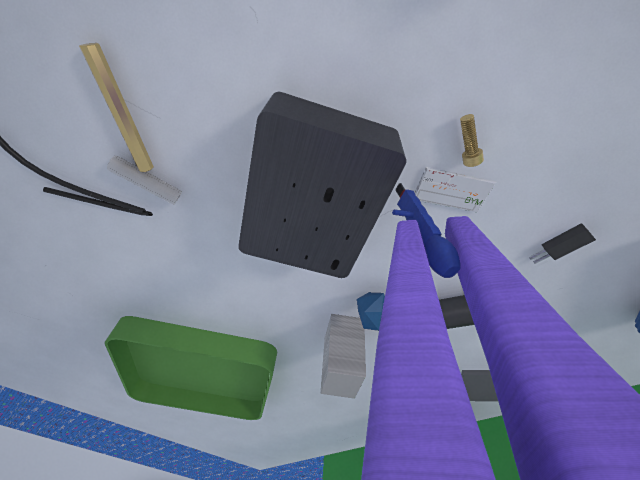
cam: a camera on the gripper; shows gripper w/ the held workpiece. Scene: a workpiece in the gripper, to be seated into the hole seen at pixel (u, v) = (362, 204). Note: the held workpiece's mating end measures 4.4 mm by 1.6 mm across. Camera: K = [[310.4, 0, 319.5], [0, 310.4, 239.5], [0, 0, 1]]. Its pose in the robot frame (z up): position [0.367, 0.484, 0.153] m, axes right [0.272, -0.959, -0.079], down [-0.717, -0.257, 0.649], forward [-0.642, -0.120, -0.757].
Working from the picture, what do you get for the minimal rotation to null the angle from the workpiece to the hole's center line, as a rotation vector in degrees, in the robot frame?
[-16, 0, 0]

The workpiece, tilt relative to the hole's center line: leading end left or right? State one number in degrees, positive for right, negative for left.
-13.8

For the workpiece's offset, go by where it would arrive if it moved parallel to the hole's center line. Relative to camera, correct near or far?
Far

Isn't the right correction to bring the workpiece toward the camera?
No

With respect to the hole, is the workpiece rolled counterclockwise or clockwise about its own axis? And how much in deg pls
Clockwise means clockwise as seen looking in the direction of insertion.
Can't tell exactly from this view: probably between 8.0 degrees clockwise and 23.0 degrees counterclockwise. I'd look again from closer, or from another side.

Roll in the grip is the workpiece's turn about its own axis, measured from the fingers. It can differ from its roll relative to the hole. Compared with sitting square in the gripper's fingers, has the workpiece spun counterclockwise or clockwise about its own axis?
Clockwise

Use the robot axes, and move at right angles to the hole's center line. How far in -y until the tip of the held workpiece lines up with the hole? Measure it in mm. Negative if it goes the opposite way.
-11.8

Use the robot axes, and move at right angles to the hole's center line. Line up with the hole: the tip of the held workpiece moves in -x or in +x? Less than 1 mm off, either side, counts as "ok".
-x

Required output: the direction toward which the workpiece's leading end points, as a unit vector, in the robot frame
[0.00, 0.27, -0.96]

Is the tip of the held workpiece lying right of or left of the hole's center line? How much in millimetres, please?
Right, 17.4 mm

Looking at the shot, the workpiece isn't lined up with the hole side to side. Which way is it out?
Right

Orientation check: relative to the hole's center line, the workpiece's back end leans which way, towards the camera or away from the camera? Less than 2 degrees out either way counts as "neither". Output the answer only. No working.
Away

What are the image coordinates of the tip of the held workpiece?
(398, 186)

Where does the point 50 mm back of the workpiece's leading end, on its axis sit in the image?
(451, 271)

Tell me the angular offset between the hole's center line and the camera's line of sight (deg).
34.1 degrees

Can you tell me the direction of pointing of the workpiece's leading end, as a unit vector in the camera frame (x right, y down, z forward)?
[-0.19, -0.70, 0.69]

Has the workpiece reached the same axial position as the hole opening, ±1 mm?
Yes

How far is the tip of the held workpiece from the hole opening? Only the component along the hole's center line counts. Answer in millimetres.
0.4 mm

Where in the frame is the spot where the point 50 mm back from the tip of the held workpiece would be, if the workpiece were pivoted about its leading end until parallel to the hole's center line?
(415, 265)

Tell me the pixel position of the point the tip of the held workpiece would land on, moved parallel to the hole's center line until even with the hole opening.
(398, 186)

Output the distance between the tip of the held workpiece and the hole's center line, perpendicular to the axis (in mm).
18.8 mm

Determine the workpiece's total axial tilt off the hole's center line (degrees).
16.0 degrees
